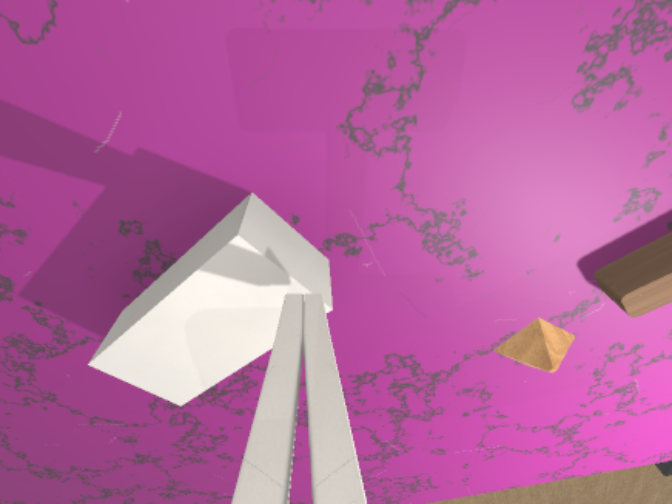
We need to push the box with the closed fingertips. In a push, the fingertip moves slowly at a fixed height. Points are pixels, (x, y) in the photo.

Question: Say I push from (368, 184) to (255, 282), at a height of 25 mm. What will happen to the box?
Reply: It slides along with almost no turn.
